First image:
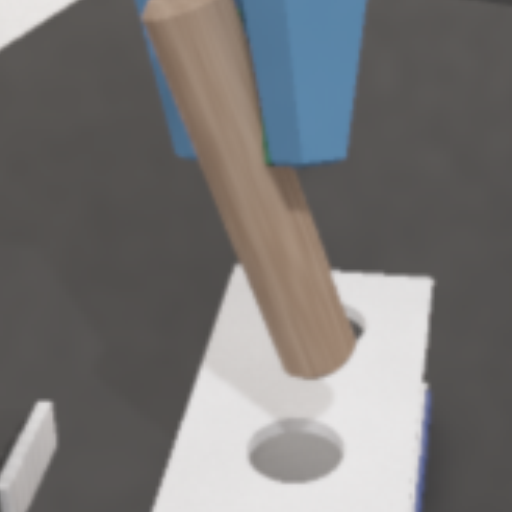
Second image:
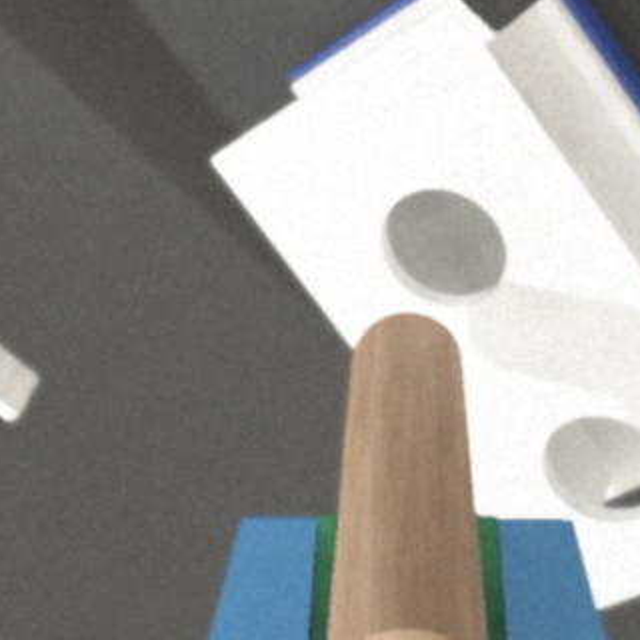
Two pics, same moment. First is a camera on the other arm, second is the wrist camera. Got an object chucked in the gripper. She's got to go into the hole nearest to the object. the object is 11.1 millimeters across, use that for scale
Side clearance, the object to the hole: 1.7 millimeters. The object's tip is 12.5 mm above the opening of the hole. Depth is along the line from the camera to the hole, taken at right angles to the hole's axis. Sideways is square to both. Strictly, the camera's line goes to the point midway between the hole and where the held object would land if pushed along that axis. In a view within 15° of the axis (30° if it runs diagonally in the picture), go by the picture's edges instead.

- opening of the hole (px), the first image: (295, 449)
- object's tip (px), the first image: (322, 363)
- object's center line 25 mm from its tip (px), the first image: (262, 205)
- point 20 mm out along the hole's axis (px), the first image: (292, 338)
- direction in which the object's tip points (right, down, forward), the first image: [0.30, 0.81, 0.51]
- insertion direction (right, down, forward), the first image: [-0.02, 0.77, 0.63]
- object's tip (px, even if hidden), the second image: (407, 355)
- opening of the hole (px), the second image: (442, 248)
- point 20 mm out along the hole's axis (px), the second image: (381, 344)
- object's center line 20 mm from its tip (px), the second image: (407, 454)
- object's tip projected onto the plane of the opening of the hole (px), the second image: (443, 296)
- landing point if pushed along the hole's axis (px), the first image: (323, 430)

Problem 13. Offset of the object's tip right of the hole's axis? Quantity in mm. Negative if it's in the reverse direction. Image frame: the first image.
4.1

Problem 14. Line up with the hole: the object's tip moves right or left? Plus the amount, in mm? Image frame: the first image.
4.1 mm left

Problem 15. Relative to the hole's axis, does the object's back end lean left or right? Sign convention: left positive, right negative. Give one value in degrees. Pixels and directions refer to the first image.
18

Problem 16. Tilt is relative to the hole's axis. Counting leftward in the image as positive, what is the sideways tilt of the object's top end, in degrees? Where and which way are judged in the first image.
18°

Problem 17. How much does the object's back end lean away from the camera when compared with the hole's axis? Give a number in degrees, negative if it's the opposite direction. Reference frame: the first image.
8

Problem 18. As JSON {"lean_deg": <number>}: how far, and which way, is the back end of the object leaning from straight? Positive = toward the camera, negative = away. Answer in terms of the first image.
{"lean_deg": -8}

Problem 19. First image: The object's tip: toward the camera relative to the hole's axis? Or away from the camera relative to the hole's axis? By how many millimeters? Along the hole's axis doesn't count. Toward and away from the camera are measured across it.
4.1 mm away

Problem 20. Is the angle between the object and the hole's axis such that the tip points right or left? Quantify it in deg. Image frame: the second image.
13° left

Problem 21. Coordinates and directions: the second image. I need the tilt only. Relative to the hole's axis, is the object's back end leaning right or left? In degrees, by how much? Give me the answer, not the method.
13° right

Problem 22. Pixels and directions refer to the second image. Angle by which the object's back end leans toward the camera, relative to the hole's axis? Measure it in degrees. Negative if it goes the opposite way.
15
